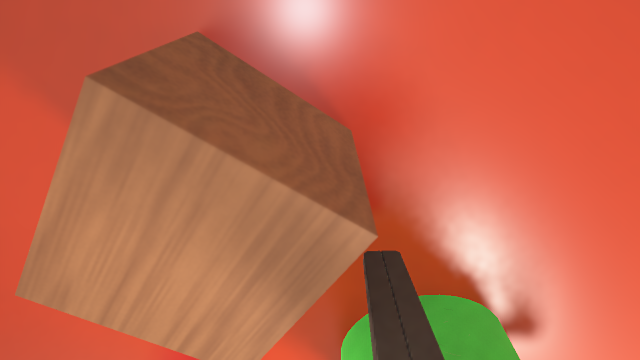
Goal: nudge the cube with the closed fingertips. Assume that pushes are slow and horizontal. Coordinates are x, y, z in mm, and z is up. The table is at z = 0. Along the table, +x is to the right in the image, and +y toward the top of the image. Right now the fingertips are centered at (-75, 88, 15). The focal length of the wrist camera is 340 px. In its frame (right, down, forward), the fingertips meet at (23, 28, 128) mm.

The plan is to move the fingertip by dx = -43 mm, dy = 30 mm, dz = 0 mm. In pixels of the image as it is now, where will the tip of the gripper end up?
(257, 188)

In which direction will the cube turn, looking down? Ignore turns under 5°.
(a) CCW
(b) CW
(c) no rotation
c

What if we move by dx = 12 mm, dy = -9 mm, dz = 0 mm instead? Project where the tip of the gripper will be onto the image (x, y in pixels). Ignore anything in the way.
(408, 271)

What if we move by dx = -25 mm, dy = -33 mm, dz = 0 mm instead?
(314, 313)
